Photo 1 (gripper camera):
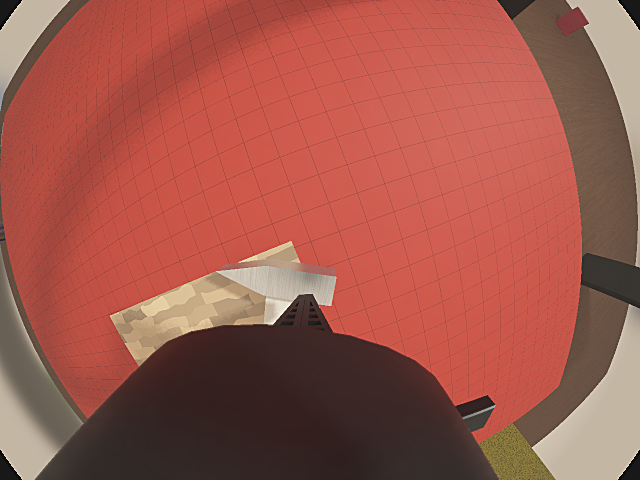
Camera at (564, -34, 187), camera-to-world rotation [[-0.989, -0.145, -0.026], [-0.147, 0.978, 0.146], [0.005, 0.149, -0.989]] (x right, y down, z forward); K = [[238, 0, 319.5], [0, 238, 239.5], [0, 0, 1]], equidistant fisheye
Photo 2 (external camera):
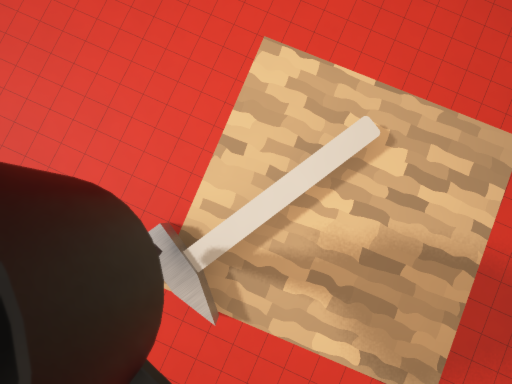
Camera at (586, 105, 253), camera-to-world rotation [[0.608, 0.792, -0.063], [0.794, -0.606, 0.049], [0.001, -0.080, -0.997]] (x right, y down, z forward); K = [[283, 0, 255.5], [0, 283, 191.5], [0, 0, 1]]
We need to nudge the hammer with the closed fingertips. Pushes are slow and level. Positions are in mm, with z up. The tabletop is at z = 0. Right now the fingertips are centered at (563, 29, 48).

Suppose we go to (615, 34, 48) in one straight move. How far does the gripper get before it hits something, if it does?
All the way
